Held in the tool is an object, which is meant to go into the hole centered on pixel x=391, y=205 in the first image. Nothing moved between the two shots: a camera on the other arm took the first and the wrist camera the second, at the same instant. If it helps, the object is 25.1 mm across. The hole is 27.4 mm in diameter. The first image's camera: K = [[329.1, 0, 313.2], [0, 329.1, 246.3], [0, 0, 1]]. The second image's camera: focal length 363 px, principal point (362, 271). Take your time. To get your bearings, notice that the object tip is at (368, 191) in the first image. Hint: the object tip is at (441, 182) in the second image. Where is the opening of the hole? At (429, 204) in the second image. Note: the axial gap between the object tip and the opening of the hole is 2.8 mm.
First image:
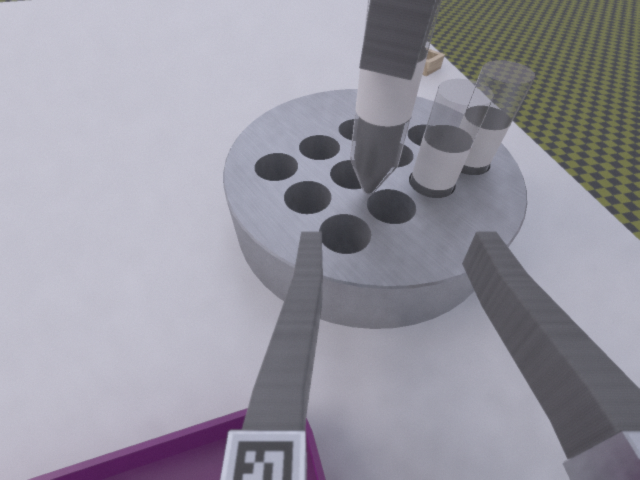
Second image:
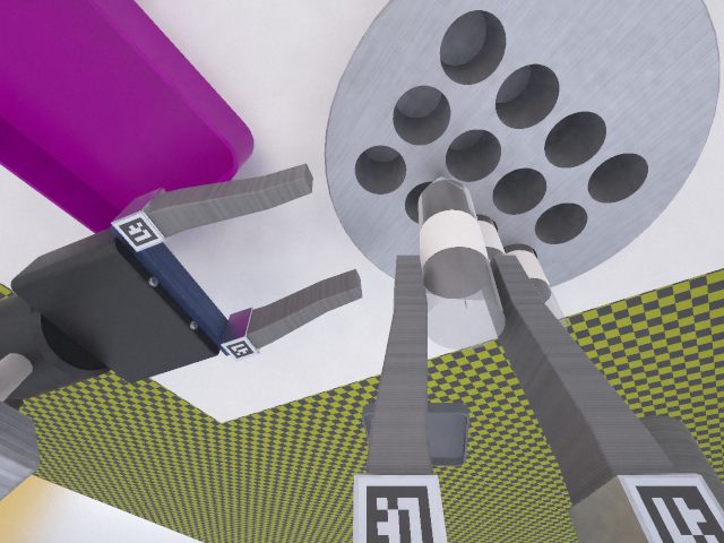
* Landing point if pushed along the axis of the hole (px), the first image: (367, 194)
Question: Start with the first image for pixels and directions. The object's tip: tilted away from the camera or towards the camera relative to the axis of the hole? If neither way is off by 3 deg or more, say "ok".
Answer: ok
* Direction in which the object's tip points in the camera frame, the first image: [0.00, 0.60, 0.80]
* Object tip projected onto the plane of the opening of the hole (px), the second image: (440, 180)
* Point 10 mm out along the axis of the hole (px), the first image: (394, 192)
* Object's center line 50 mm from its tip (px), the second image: (449, 236)
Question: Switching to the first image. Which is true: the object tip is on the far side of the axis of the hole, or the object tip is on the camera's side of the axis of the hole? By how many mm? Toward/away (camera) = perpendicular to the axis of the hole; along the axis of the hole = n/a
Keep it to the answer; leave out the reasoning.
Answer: Far side, 5.4 mm
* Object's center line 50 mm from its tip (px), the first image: (383, 109)
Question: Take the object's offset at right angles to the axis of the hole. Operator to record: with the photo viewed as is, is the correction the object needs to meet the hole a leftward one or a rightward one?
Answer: Rightward
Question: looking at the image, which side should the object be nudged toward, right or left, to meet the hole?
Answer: right
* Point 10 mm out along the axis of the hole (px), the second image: (430, 213)
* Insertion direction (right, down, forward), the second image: [0.08, -0.63, 0.77]
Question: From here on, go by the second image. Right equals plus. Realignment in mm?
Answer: -8.0 mm
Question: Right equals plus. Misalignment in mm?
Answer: 8.0 mm
